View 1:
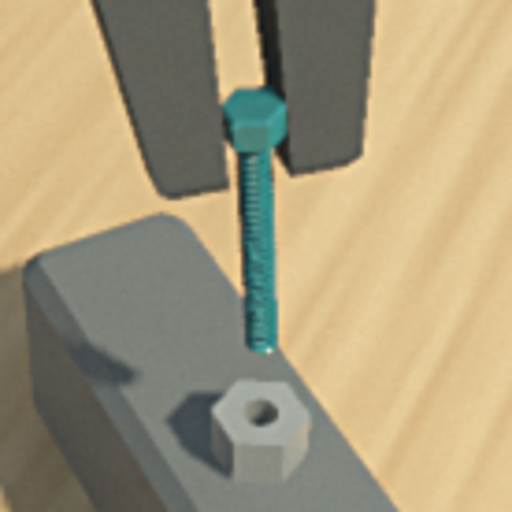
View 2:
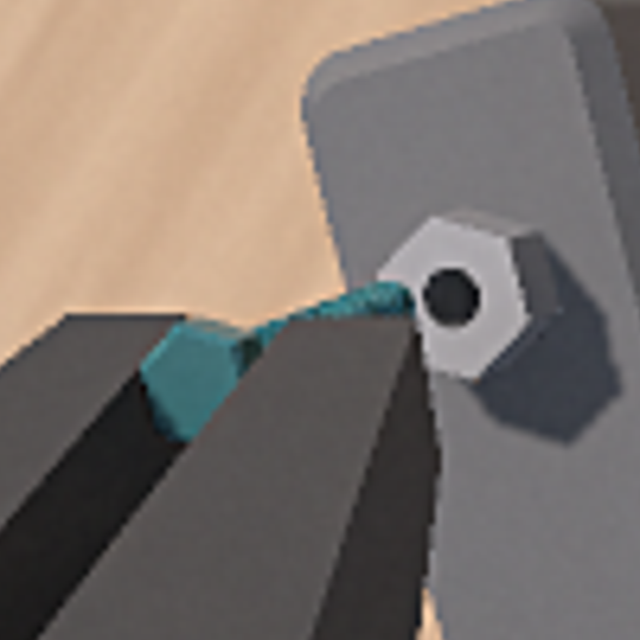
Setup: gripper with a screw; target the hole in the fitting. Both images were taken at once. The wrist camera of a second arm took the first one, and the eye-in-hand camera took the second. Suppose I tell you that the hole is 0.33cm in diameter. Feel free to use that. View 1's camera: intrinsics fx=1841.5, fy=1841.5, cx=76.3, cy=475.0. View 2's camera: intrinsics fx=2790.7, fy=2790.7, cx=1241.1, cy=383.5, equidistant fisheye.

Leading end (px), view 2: (390, 309)
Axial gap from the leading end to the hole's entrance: 9.7 mm
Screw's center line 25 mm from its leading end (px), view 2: (203, 384)

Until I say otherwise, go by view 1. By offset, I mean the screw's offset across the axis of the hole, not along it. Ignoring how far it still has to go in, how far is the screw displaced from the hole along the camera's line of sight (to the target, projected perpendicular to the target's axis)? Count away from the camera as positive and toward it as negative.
-0.6 mm

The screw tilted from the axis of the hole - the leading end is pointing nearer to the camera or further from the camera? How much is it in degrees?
Further, 1 degree
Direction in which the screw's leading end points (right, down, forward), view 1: [0.11, 0.64, 0.76]
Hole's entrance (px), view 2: (451, 298)
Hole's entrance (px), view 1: (260, 412)

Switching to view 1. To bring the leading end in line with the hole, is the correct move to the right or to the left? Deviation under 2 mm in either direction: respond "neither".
neither
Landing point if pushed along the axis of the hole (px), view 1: (257, 417)
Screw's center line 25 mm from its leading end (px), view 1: (252, 114)
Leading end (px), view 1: (261, 342)
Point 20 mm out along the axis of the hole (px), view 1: (269, 249)

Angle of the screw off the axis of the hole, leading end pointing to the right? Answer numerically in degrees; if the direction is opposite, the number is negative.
4
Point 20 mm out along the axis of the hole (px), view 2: (299, 346)
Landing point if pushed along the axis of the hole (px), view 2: (458, 288)
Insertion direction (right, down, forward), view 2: [0.08, -0.14, 0.99]

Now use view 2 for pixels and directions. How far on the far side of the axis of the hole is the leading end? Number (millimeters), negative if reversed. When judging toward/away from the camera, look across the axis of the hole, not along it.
-0.5
